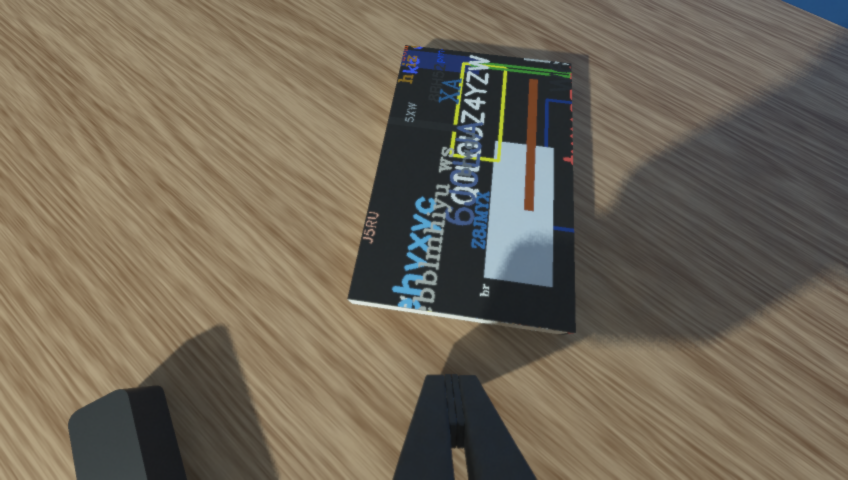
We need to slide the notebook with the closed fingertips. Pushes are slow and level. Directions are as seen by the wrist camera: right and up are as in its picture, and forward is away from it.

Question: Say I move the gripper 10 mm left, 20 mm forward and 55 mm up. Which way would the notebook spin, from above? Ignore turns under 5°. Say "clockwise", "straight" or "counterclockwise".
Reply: clockwise

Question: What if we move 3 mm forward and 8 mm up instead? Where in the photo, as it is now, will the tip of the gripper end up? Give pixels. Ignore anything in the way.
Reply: (449, 358)
